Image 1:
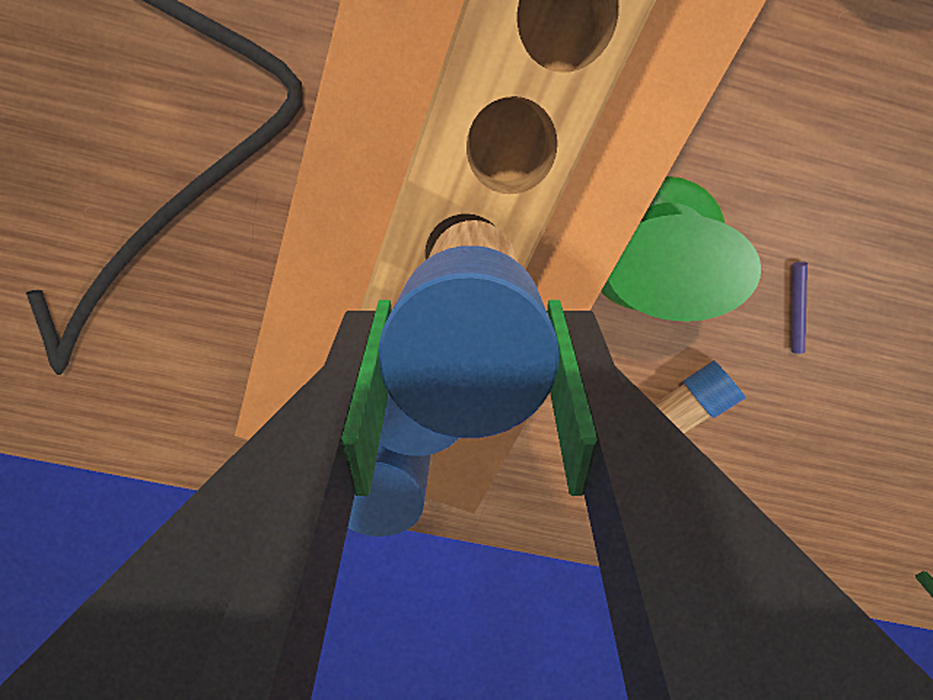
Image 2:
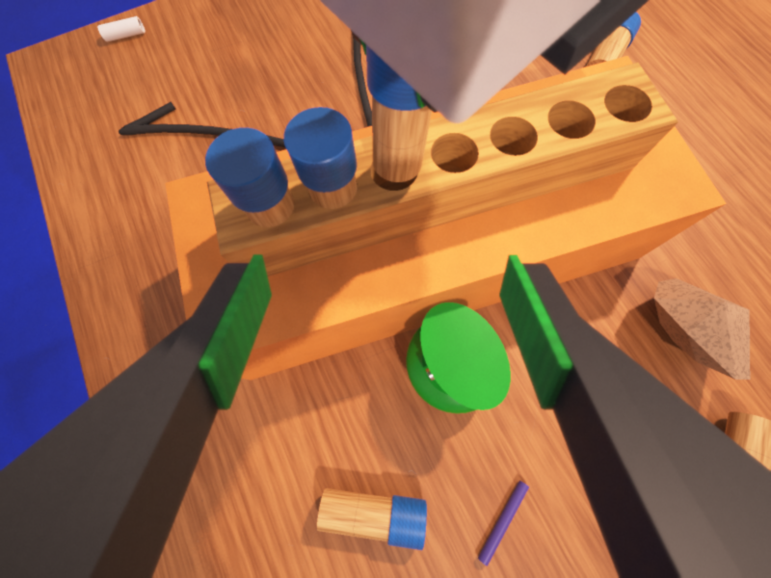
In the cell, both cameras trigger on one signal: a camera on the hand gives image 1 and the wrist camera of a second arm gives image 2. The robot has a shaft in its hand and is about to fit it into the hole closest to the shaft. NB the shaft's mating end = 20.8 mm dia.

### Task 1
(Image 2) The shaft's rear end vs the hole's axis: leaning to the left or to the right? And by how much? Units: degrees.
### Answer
3° right

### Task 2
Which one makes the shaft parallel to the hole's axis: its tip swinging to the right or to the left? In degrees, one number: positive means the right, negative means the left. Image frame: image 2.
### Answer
3
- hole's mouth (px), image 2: (394, 169)
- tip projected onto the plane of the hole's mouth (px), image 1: (473, 255)
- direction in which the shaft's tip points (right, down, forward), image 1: [0.02, -0.38, 0.93]

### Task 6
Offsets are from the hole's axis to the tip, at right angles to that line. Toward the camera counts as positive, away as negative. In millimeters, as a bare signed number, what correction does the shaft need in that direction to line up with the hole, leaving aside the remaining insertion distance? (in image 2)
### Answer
-1.4

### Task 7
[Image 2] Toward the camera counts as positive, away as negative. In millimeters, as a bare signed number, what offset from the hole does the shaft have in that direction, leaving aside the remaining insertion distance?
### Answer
1.4
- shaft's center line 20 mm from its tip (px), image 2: (400, 125)
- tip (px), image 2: (397, 161)
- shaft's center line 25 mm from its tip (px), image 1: (471, 293)
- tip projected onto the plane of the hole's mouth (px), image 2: (397, 172)
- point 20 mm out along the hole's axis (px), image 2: (394, 138)

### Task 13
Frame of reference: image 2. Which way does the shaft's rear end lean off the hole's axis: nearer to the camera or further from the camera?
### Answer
further

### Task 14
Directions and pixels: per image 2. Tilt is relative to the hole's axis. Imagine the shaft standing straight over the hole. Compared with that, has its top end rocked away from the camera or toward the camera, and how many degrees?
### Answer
Away from the camera, 2 degrees.
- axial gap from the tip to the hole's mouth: 8.0 mm
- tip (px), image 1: (473, 264)
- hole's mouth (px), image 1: (466, 255)

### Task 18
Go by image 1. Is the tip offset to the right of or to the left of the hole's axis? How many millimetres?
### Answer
1.9 mm right

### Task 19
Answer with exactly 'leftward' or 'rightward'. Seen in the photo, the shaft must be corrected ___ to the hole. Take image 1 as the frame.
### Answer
leftward
